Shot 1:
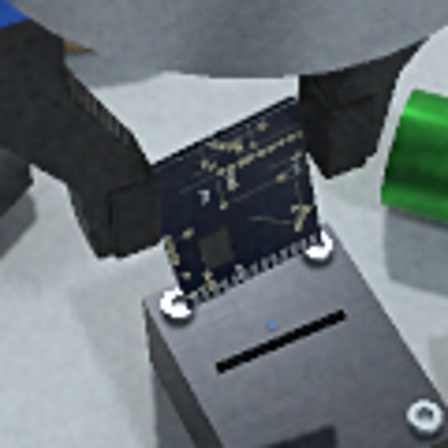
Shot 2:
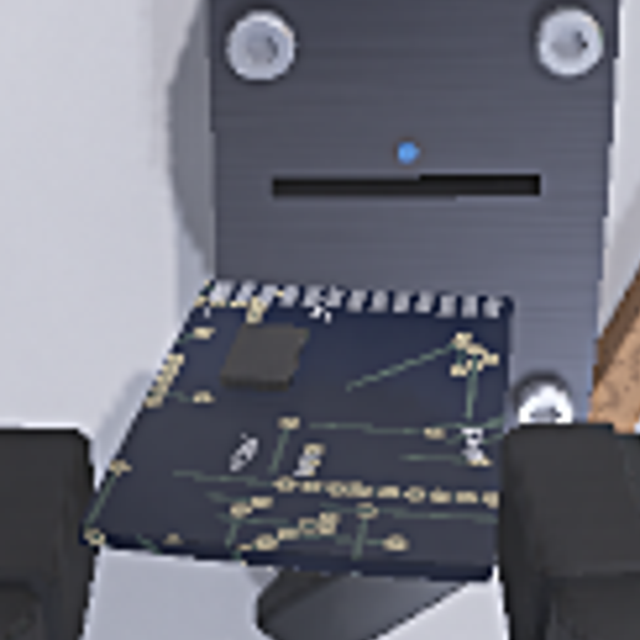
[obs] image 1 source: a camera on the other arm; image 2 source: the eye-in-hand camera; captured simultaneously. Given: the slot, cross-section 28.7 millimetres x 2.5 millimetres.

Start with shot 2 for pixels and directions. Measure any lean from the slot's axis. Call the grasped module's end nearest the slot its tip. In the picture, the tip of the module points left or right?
right

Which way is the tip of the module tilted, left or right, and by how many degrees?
Right, 7 degrees

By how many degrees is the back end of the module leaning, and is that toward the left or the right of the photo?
7°, toward the left.

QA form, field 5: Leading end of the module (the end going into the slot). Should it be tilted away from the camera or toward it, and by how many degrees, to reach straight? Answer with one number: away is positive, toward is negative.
-4°

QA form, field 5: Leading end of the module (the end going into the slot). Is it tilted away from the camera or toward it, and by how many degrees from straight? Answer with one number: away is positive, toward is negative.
4°

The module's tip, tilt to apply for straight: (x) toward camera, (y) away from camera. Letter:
x

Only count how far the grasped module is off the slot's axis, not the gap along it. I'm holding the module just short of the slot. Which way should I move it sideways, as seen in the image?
Right.

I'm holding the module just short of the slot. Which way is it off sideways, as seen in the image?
Left.

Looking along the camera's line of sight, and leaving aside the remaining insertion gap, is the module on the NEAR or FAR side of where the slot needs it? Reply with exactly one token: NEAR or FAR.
NEAR

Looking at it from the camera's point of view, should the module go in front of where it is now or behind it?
behind
